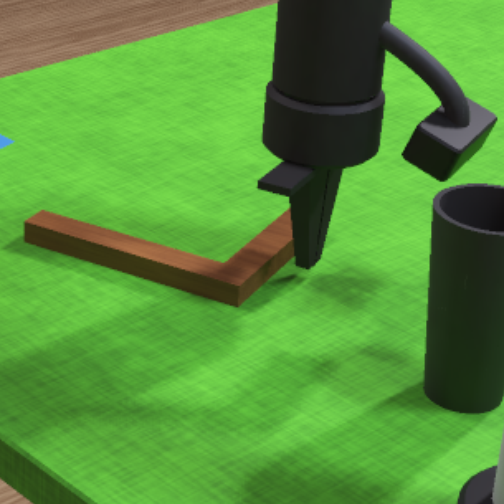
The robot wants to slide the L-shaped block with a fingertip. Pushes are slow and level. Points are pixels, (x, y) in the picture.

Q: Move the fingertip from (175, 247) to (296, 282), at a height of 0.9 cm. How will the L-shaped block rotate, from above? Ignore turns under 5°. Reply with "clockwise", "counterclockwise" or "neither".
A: neither
